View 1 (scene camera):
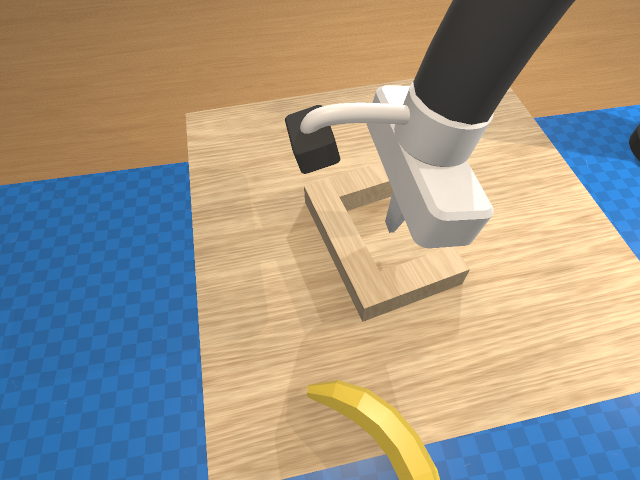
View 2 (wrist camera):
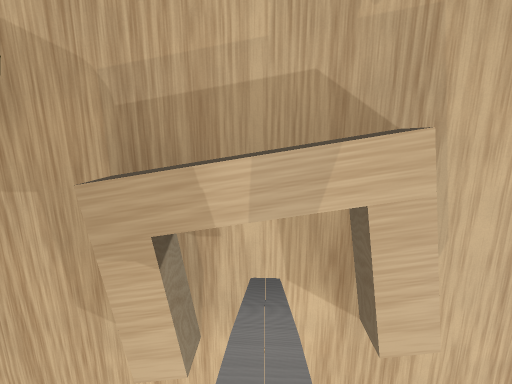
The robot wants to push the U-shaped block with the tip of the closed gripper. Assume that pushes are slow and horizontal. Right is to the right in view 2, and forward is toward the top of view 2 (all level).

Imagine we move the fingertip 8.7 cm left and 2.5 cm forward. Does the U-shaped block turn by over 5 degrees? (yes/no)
yes

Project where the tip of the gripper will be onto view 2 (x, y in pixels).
[86, 230]

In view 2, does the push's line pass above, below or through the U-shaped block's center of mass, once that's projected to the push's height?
Below it

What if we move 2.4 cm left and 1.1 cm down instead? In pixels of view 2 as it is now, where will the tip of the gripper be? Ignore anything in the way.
[221, 268]

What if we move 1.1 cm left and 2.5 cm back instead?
[242, 324]
